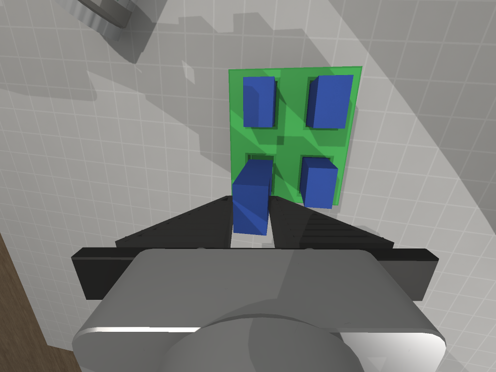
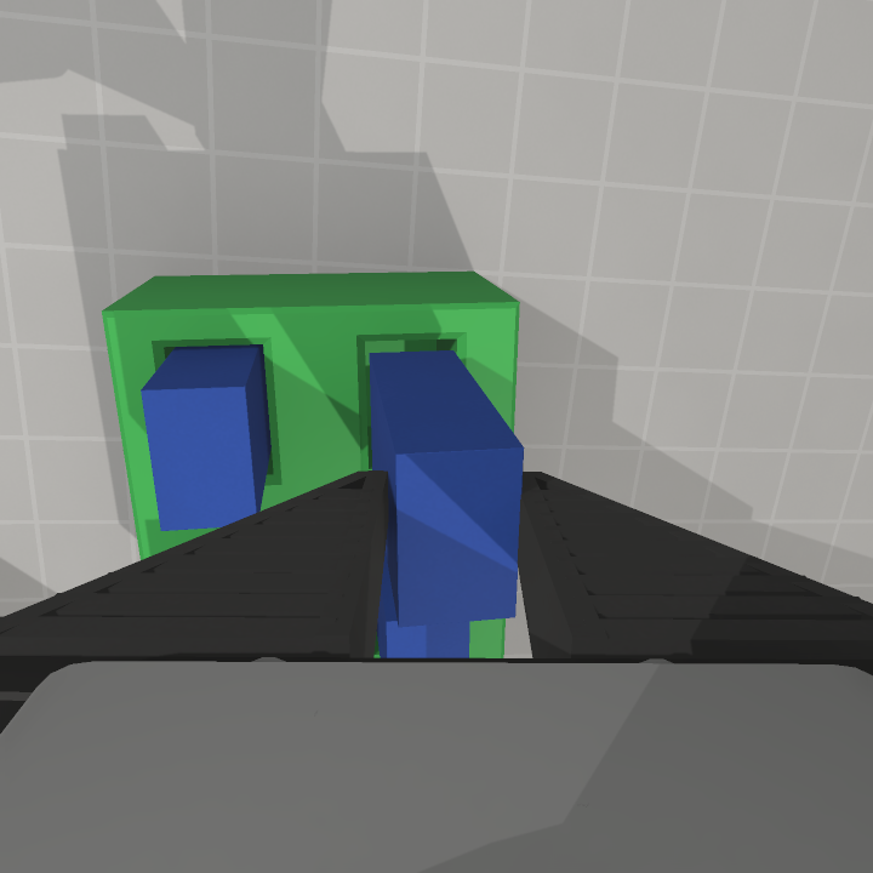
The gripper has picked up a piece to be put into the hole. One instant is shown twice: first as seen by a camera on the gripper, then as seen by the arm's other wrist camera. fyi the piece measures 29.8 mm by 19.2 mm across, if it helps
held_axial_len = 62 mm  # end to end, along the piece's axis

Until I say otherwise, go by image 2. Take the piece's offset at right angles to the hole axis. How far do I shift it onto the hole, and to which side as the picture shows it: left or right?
0.6 mm to the right
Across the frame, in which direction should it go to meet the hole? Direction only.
right
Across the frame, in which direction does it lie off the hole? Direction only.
left
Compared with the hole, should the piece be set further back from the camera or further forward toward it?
Further back
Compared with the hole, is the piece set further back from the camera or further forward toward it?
Further forward
